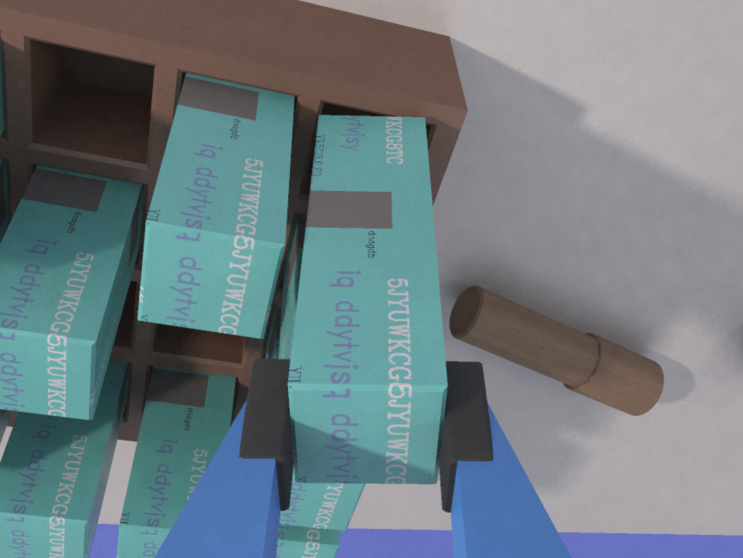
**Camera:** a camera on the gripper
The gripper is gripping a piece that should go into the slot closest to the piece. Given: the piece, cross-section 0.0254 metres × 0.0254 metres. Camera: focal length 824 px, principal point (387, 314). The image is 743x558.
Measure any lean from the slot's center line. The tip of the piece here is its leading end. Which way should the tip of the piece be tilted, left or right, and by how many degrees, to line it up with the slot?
Left, 2.5 degrees
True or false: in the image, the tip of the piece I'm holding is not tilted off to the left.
True
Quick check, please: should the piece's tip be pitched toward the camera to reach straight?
Yes
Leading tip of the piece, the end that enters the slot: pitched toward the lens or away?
Away
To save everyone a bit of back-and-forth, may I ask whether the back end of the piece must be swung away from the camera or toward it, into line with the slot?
Away
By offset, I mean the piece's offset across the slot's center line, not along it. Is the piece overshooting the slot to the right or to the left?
right
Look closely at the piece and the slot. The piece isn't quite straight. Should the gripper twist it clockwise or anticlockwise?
clockwise
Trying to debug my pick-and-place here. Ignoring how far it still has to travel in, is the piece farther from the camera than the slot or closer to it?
Closer
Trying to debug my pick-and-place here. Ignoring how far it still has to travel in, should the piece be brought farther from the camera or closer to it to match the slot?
Farther
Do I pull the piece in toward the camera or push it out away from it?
Push it out away from the camera, 1.1 mm.
